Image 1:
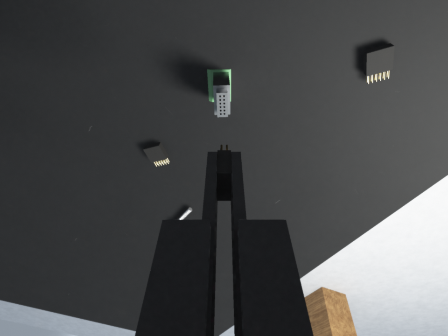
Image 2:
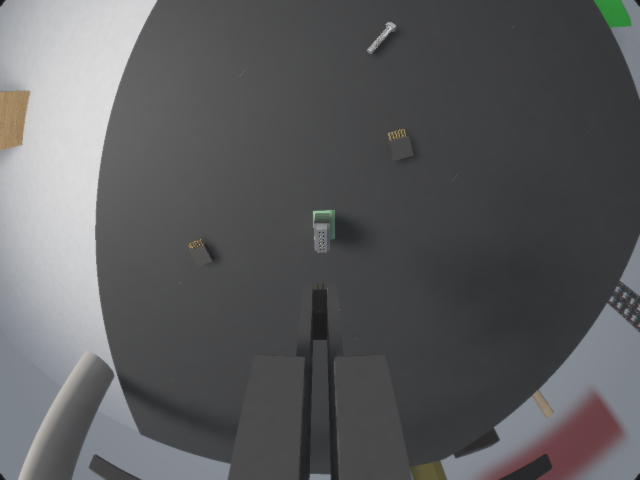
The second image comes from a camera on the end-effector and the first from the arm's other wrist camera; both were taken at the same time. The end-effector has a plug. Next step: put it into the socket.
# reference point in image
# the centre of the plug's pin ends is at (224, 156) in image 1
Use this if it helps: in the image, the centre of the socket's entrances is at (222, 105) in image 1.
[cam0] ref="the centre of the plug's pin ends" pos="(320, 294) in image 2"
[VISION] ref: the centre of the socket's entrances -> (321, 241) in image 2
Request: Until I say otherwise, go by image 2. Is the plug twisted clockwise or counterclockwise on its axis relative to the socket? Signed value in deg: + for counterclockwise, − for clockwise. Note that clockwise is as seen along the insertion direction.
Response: -1
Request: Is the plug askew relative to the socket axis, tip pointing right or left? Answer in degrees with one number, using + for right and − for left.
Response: -2
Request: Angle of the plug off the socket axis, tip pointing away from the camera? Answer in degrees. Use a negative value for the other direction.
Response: -1
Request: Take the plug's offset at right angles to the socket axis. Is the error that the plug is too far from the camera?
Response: Yes
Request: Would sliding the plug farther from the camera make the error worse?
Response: Yes
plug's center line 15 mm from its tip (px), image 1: (224, 176)
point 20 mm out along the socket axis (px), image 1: (223, 120)
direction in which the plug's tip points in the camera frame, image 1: [0.00, -0.63, 0.78]
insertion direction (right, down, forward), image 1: [-0.03, -0.64, 0.76]
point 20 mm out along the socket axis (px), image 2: (321, 254)
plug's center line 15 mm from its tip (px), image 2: (320, 315)
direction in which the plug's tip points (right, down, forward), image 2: [0.00, -0.42, 0.91]
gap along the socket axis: 58.5 mm
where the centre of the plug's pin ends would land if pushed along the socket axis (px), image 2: (322, 244)
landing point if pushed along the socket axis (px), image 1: (221, 102)
